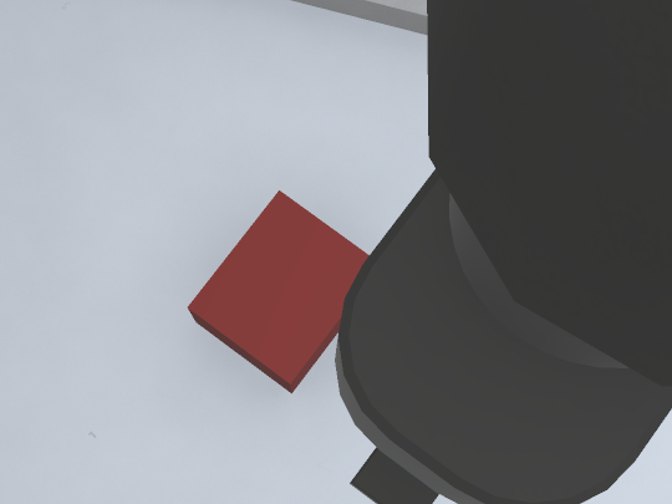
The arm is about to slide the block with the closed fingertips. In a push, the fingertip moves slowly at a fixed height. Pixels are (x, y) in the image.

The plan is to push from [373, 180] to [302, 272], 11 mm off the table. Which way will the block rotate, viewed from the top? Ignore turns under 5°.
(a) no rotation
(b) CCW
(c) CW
a
